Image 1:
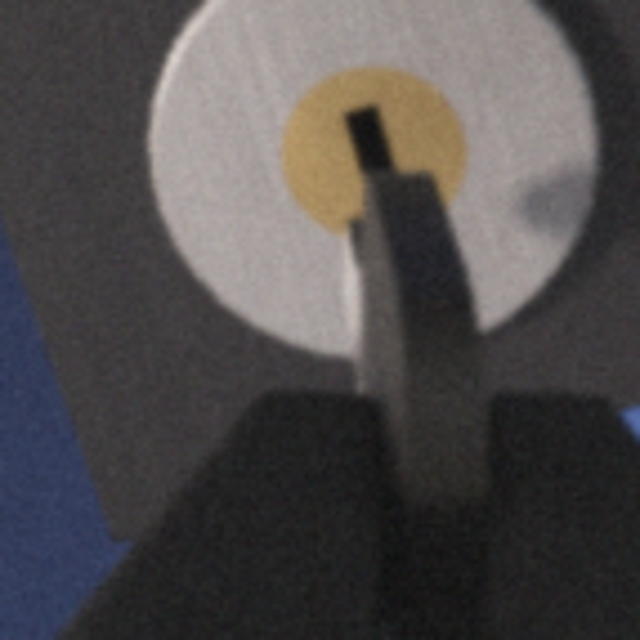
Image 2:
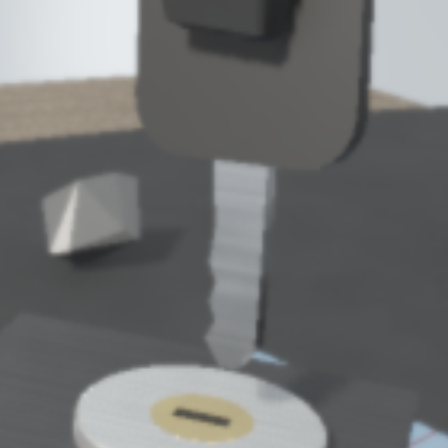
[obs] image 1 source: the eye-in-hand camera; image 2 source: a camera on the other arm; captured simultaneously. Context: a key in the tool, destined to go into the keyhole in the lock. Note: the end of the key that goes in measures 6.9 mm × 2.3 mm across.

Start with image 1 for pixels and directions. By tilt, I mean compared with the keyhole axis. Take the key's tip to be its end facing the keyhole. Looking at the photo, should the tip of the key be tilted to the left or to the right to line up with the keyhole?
To the right.
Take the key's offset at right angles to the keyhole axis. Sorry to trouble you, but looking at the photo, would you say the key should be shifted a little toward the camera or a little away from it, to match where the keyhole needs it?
toward
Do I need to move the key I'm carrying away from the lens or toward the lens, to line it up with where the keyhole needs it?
I need to move it toward the lens.
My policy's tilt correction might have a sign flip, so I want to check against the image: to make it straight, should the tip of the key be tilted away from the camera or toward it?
The tip should be tilted toward the camera.
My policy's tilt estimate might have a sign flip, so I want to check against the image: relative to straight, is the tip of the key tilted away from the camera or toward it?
The tip is tilted away from the camera.
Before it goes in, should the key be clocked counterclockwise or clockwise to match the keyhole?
counterclockwise
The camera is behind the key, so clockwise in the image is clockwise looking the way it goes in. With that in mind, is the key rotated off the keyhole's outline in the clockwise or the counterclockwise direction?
It's rotated off in the clockwise direction.
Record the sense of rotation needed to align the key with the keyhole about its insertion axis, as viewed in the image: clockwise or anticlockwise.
anticlockwise
